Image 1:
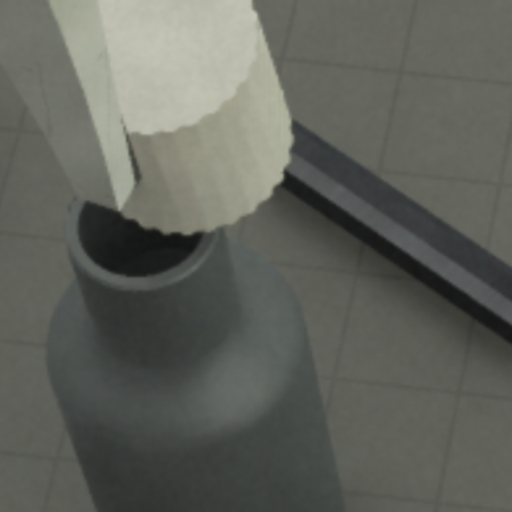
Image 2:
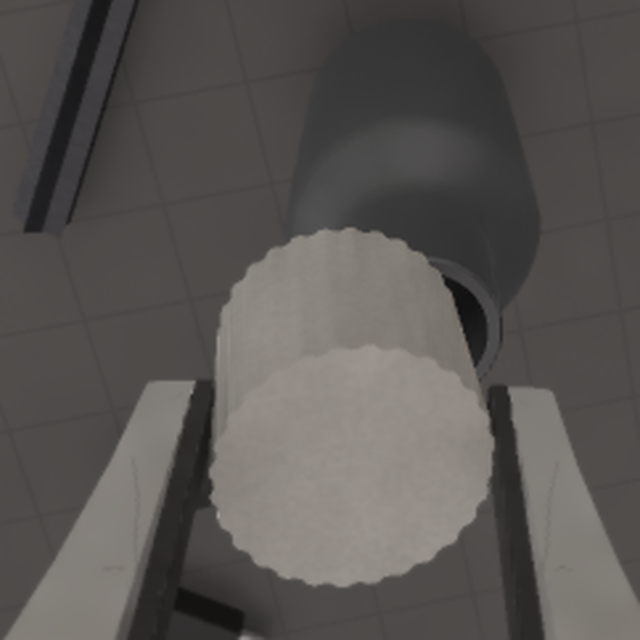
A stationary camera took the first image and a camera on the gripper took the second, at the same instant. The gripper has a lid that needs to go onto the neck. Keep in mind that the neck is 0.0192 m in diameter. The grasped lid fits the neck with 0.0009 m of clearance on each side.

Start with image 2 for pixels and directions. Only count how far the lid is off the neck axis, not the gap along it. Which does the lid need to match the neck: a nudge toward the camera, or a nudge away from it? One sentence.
It needs a nudge away from the camera.
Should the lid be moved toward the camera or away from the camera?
away from the camera
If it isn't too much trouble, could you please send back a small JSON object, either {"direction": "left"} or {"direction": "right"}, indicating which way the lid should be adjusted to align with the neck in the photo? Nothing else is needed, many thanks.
{"direction": "right"}
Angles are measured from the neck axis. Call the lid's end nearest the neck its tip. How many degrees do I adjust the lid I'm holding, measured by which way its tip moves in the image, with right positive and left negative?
6°
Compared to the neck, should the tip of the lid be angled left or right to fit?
Right.
